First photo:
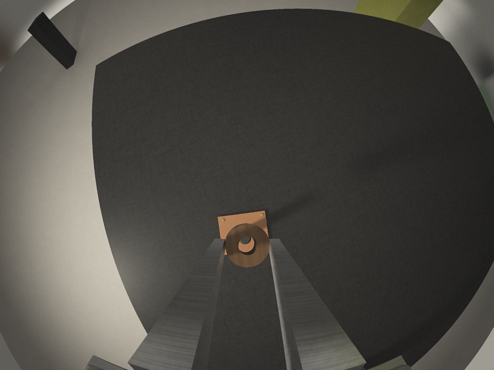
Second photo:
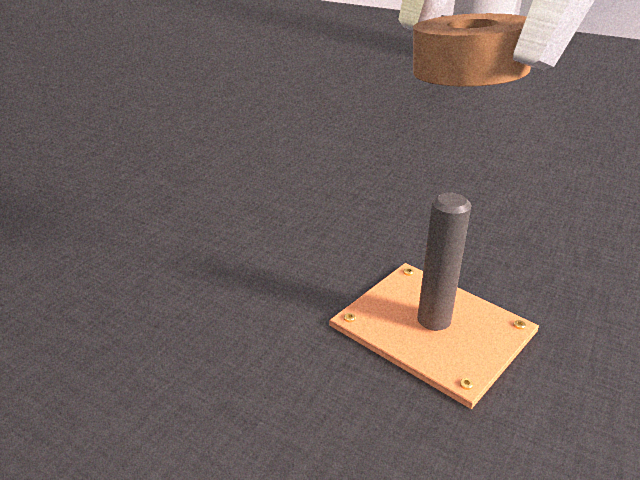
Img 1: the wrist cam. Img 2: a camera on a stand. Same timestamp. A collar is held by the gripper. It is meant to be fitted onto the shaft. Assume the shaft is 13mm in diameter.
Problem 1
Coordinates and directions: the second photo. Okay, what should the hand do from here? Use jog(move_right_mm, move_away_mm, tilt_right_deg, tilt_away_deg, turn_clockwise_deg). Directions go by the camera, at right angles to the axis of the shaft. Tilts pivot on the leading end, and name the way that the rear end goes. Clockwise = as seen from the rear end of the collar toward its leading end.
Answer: jog(0.4, 1.5, 6, -2, 0)
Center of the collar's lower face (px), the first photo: (245, 243)
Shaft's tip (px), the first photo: (245, 238)
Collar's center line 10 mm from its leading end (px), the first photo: (247, 245)
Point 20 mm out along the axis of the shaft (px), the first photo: (245, 241)
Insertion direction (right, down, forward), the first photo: [-0.03, 0.14, 0.99]
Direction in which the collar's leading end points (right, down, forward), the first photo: [-0.14, 0.17, 0.98]
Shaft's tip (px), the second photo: (452, 199)
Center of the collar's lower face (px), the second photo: (470, 71)
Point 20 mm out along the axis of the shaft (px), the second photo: (460, 144)
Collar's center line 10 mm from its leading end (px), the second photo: (471, 35)
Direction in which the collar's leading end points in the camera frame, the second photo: [0.08, 0.87, 0.49]
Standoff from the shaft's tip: 0.0436 m
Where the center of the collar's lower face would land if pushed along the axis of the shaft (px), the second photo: (450, 201)
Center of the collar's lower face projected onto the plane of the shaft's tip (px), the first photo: (244, 237)
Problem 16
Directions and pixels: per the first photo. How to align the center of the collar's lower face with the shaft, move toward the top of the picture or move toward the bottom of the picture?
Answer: Down
